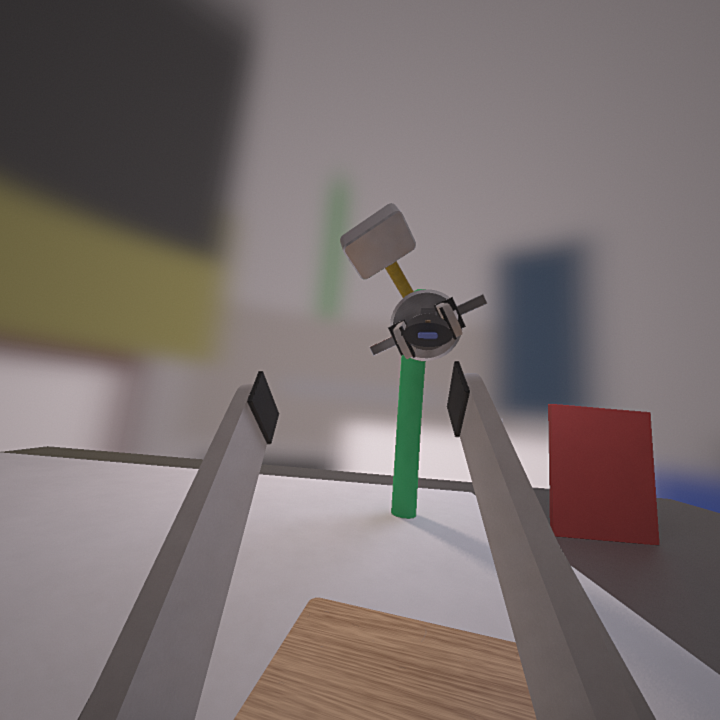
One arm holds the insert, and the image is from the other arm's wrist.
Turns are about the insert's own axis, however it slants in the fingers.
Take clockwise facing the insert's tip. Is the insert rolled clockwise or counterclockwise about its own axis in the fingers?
clockwise
